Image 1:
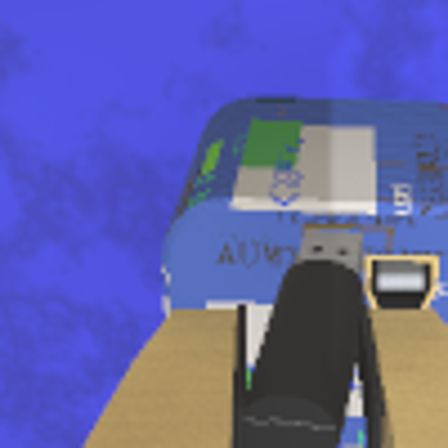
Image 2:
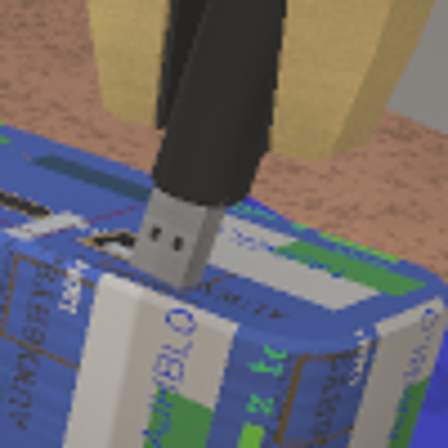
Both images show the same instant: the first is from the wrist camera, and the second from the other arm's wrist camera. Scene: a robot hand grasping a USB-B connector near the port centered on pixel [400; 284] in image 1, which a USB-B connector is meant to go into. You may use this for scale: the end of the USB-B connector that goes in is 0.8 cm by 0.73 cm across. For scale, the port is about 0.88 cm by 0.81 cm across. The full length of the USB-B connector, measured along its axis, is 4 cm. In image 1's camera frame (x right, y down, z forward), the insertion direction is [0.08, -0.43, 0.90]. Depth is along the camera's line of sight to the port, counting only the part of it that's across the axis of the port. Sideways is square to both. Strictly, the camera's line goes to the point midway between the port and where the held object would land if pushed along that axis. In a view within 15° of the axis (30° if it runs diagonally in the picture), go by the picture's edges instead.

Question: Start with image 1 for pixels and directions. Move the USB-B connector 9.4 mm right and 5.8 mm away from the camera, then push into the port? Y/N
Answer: No. Tilt the USB-B connector's tail end 6° right, pivoting on its tip. Then make that move, and guide it straight in.

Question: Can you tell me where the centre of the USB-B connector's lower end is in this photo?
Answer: (334, 252)

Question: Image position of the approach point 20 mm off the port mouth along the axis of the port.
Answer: (405, 366)

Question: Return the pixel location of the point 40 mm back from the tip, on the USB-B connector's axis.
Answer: (288, 438)

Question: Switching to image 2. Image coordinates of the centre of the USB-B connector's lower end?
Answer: (168, 273)

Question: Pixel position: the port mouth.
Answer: (129, 246)

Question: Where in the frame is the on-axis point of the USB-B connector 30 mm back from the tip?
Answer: (244, 55)

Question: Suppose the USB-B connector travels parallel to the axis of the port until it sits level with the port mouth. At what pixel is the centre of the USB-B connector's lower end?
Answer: (167, 276)

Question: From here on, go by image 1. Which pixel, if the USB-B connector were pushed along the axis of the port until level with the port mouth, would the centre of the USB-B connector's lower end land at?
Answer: (334, 250)
